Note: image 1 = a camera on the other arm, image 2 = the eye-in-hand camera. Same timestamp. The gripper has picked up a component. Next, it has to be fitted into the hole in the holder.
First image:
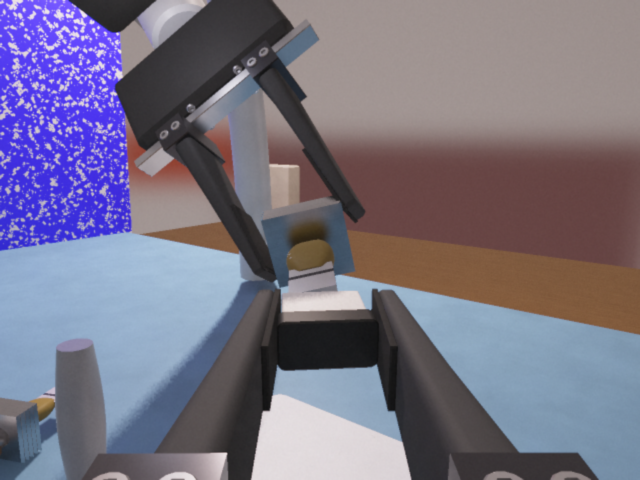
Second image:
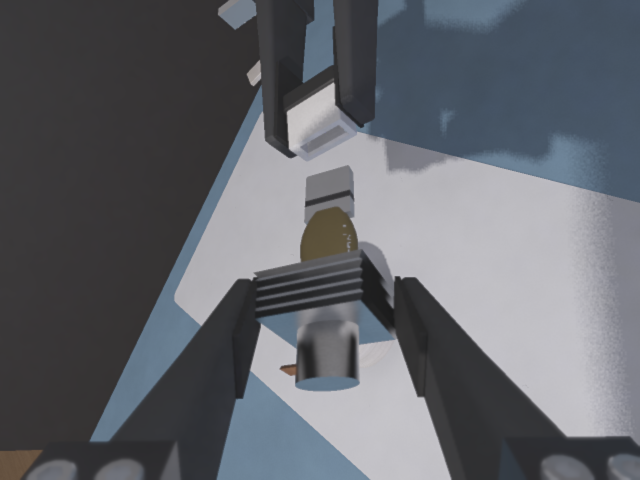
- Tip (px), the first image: (313,294)
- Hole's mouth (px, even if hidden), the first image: (320,308)
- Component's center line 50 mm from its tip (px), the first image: (309,244)
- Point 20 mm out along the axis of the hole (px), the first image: (315,288)
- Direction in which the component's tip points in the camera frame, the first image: [0.05, 0.36, -0.93]
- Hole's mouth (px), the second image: (322,141)
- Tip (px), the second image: (329,173)
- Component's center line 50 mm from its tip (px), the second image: (328,294)
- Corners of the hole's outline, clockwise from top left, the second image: (299,148), (338,127), (346,134), (308,155)
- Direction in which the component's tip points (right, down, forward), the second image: [0.02, -0.84, 0.54]
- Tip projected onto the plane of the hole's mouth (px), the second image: (326,141)
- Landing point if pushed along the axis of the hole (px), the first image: (316,311)
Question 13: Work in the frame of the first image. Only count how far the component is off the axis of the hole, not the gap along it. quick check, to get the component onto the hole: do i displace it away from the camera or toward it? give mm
toward the camera, 0.6 mm
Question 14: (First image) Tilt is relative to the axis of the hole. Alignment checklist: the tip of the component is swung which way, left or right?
left
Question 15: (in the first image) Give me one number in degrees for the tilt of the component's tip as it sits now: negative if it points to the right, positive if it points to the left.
+3.0°
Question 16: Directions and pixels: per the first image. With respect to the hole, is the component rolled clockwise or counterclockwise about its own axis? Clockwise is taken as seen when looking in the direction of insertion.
Clockwise
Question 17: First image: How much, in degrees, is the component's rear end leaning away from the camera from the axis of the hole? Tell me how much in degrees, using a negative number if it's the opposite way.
-6.4
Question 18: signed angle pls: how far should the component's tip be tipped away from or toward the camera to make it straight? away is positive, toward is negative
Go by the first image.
-6.4°
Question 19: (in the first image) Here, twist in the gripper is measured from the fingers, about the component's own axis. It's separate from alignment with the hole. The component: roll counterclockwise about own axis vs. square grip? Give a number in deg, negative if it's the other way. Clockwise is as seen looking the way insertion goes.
24.8
